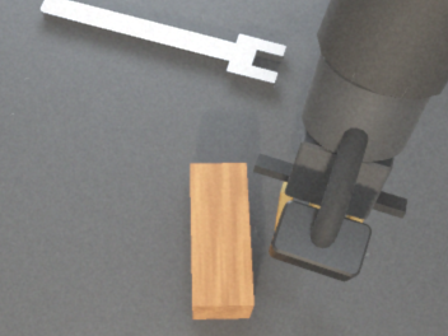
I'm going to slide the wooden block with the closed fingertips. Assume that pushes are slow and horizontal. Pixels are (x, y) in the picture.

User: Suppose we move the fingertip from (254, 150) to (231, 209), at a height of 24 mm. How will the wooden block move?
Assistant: It slides along with almost no turn.
